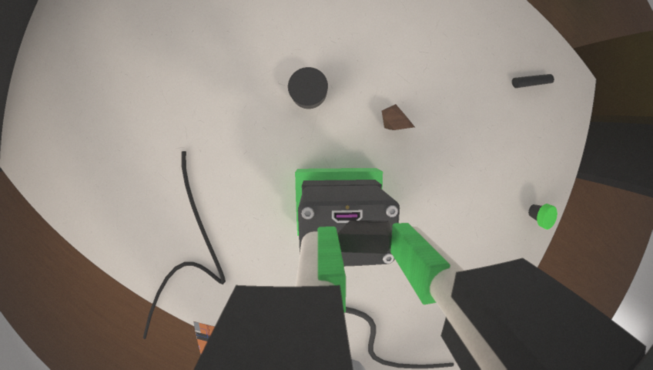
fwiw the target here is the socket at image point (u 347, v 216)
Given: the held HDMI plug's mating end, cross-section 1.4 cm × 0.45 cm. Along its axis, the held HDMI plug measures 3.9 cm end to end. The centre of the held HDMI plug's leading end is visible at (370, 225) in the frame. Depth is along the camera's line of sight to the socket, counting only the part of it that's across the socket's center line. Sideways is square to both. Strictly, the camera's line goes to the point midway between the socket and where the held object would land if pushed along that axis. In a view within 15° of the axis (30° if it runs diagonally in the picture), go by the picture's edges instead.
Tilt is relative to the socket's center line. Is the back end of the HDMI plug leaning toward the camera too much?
Yes
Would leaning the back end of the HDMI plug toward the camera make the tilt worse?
Yes
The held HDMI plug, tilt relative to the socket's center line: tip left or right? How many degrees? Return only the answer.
9.7 degrees right
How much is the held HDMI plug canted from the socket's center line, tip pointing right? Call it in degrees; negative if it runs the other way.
9.7
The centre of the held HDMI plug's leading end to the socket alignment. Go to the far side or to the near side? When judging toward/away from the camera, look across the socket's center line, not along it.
near side
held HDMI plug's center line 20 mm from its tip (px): (367, 233)
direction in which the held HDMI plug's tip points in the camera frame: [0.23, -0.02, 0.97]
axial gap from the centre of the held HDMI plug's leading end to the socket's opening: 10.3 mm
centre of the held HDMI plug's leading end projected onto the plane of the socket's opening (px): (366, 218)
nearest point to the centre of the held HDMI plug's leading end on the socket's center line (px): (349, 222)
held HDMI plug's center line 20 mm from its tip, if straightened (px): (379, 240)
